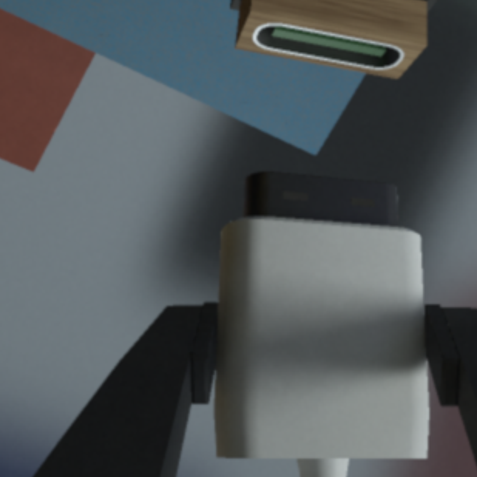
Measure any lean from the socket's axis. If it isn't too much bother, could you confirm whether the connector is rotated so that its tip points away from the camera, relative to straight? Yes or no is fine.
No

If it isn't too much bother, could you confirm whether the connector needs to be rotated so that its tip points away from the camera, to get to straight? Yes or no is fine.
Yes

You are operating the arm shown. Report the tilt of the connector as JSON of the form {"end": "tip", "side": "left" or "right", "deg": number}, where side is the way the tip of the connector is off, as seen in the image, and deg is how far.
{"end": "tip", "side": "left", "deg": 3}

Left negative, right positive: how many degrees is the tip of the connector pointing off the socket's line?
-3°

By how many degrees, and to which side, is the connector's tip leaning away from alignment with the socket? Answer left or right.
3 degrees, left
